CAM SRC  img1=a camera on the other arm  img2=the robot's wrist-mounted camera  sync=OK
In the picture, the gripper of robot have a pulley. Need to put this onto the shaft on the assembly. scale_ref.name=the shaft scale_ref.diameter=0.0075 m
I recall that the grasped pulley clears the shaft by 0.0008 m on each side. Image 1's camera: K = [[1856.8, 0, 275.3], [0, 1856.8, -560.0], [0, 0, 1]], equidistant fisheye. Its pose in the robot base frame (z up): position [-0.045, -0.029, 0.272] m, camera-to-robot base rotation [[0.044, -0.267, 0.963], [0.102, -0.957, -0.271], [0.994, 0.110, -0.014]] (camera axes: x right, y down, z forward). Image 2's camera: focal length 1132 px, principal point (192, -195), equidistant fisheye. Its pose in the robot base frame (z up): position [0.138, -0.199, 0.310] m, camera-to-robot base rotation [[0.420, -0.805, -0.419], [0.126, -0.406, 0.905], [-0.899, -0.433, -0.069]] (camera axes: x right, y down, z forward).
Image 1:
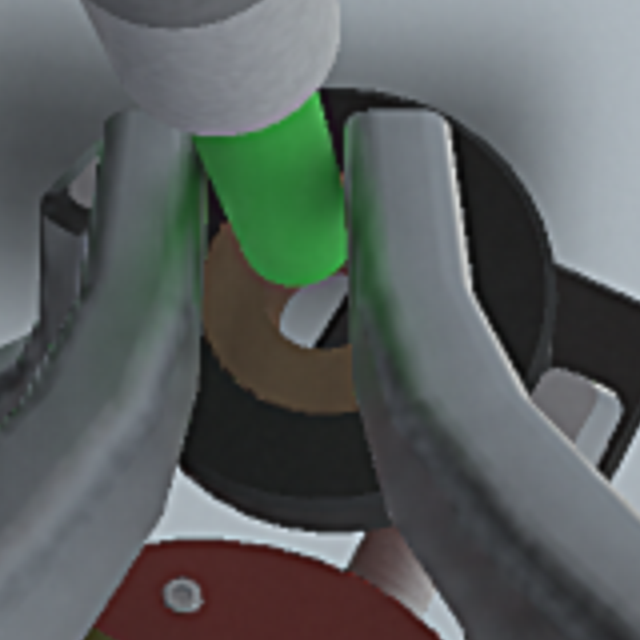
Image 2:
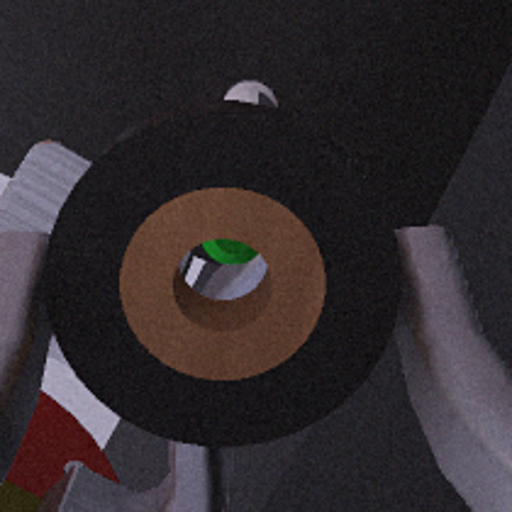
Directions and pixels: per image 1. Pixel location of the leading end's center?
(326, 289)
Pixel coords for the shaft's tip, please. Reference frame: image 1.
(300, 241)
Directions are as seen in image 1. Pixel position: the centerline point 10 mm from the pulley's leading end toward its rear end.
(336, 325)
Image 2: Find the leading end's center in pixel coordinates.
(223, 257)
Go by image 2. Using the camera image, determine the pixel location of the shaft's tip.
(232, 236)
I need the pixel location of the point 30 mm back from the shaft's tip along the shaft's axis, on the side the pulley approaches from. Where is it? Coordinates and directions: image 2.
(222, 314)
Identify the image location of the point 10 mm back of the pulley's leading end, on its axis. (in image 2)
(222, 282)
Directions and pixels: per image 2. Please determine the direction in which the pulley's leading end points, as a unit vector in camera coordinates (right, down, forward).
[0.03, 0.16, 0.99]
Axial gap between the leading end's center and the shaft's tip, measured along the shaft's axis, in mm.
10 mm
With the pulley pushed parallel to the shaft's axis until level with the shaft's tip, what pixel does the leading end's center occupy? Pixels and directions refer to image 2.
(227, 235)
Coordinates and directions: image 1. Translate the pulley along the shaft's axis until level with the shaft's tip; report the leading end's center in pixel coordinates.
(309, 243)
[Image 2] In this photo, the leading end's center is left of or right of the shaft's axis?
left
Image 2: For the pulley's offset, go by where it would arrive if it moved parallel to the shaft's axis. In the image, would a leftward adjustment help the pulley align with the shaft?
No
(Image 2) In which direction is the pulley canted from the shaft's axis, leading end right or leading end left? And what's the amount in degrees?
left, 2°
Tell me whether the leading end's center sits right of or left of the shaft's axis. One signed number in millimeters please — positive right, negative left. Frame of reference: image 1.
1
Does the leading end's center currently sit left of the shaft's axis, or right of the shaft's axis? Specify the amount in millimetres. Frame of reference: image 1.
right, 1 mm
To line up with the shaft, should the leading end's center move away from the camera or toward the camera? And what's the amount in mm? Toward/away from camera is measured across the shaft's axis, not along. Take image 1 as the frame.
0 mm
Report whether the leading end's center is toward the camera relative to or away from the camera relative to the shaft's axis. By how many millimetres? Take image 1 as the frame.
0 mm
